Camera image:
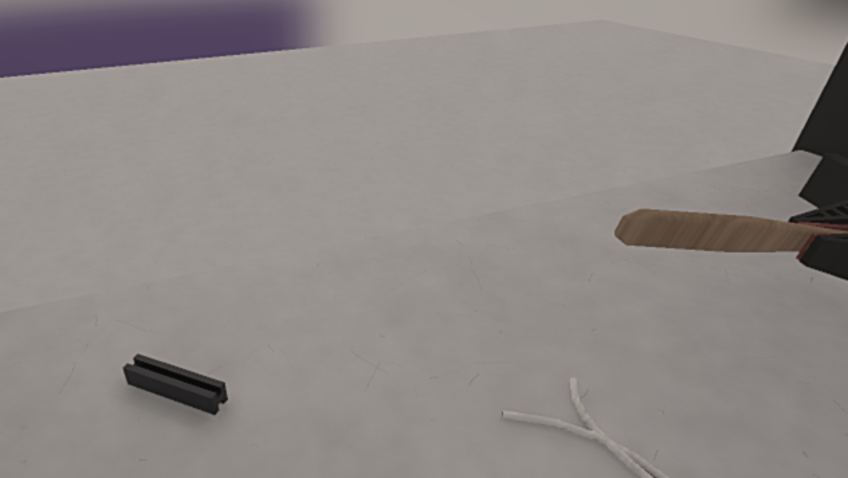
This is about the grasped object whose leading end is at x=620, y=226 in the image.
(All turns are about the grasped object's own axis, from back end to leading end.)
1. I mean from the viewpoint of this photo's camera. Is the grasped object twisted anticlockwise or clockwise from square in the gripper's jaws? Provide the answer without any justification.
Clockwise
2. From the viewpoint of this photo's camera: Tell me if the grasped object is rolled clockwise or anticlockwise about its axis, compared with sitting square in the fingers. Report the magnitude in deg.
7.9° clockwise
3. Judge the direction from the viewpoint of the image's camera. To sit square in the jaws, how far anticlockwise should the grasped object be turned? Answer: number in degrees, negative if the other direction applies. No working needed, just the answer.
7.9
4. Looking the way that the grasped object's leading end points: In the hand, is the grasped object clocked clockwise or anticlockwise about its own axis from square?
Anticlockwise
